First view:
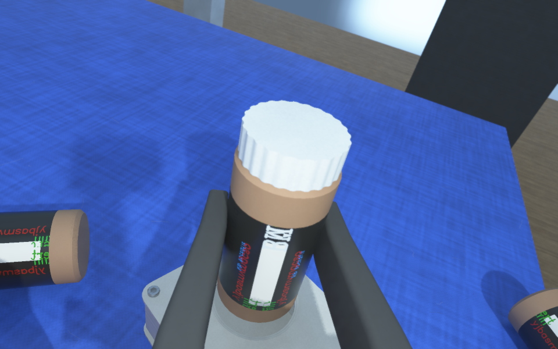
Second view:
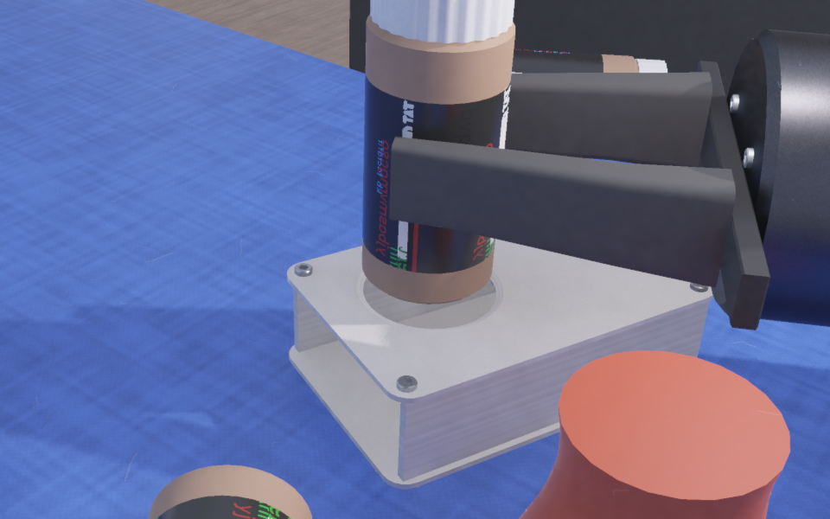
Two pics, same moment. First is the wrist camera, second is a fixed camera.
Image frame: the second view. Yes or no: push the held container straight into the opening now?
No. Shift the held container 1.2 mm to the right. Then slide it straight in.
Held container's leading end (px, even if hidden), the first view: (257, 287)
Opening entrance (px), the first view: (255, 296)
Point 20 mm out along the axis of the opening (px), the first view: (262, 271)
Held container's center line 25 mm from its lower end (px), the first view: (265, 253)
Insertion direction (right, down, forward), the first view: [-0.20, 0.78, 0.60]
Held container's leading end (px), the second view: (426, 270)
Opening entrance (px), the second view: (429, 287)
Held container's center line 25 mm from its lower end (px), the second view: (431, 196)
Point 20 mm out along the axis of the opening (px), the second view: (433, 229)
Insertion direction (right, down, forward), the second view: [-0.04, 0.85, 0.53]
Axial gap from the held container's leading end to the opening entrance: 5.9 mm
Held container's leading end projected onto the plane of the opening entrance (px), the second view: (425, 287)
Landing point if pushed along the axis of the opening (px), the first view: (255, 294)
